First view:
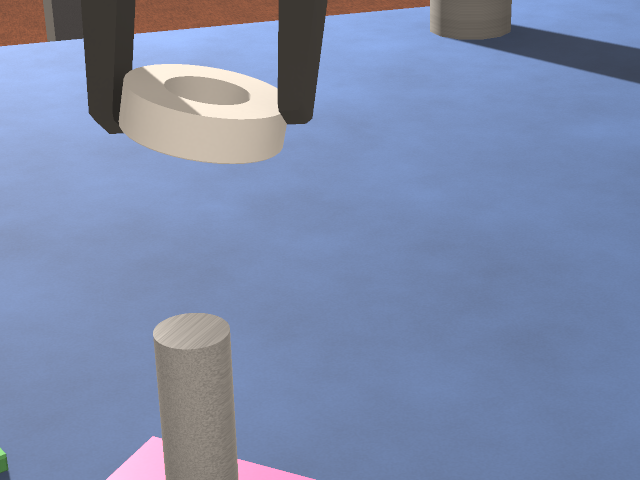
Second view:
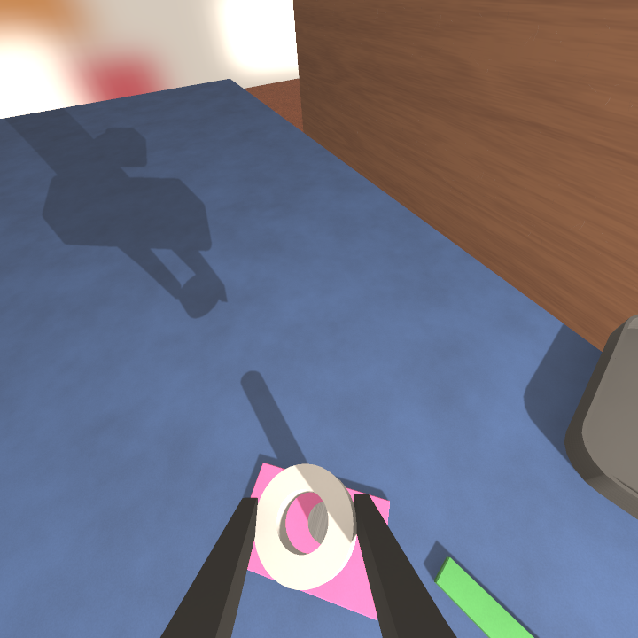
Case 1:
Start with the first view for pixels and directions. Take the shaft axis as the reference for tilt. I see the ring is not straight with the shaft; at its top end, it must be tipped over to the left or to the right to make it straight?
It must be tipped to the left.
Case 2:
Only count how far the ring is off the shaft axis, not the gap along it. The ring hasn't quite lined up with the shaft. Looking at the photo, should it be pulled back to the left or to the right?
It should be pulled back to the left.
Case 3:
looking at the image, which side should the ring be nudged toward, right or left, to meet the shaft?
left
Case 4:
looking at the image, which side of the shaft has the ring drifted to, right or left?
right
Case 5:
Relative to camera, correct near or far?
Near
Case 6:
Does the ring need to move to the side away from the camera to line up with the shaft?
No
